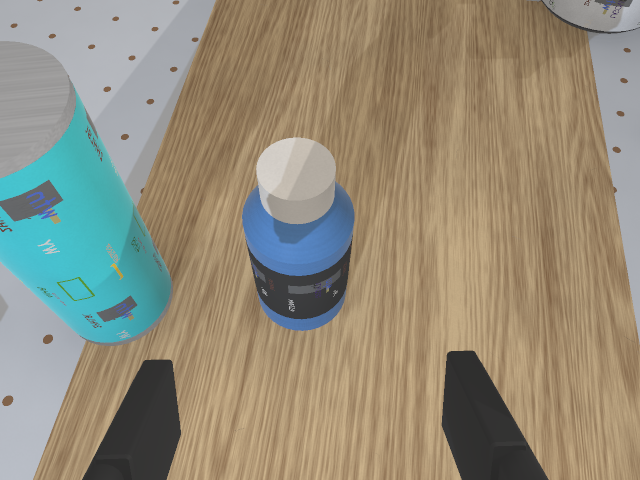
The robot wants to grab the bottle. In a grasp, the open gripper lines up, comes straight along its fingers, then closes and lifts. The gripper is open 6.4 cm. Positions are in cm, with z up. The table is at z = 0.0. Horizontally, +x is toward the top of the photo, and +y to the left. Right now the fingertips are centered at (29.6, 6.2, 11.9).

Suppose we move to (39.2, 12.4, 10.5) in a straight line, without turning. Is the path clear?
No.
